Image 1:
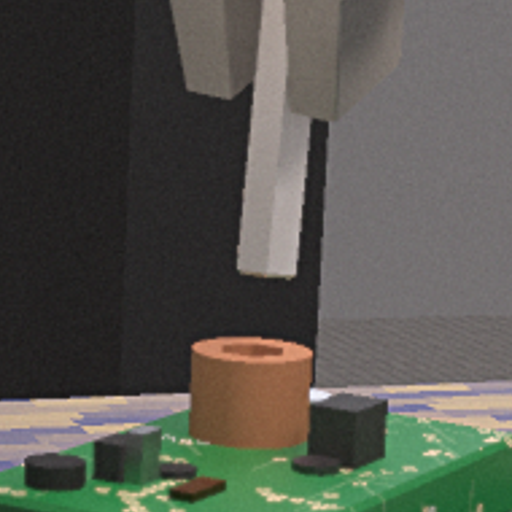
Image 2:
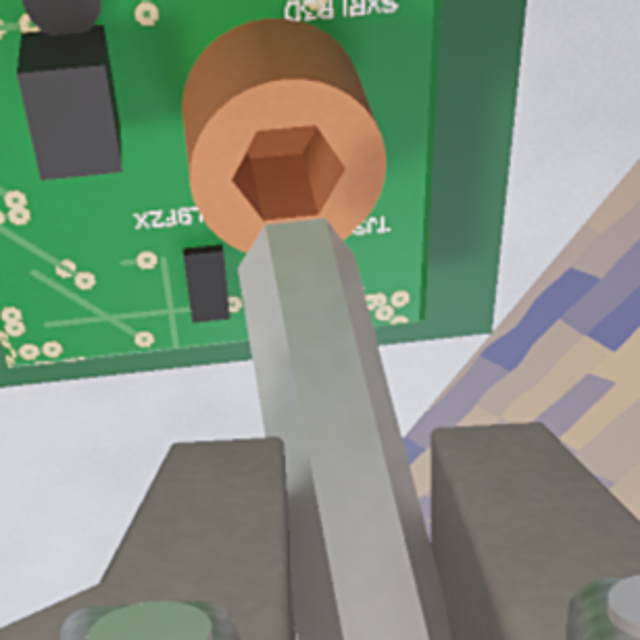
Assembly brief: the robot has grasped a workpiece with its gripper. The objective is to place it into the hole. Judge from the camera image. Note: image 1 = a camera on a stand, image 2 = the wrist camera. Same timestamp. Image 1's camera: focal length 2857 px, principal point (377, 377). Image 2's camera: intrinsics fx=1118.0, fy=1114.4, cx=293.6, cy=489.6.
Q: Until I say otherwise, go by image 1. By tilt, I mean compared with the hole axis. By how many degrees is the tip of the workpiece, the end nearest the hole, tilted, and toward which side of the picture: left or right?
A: 3° to the left
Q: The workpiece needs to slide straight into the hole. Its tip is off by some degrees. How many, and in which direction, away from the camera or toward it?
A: 6 degrees, toward the camera.
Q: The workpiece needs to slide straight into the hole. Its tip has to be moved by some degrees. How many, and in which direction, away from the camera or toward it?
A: 6 degrees, away from the camera.
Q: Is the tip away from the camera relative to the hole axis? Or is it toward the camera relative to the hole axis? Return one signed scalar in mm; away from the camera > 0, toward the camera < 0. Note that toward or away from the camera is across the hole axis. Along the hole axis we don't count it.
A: 0.8
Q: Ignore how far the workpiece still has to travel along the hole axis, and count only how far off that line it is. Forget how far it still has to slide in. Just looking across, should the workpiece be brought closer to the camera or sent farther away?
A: closer
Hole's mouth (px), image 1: (252, 349)
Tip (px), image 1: (265, 274)
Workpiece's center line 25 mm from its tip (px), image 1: (283, 89)
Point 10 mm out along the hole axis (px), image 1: (255, 277)
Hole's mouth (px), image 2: (288, 174)
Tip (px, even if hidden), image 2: (295, 257)
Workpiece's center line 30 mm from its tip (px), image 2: (363, 577)
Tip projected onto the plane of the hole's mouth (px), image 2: (280, 189)
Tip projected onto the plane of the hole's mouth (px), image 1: (261, 349)
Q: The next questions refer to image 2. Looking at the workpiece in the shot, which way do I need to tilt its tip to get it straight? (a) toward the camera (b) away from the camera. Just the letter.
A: b
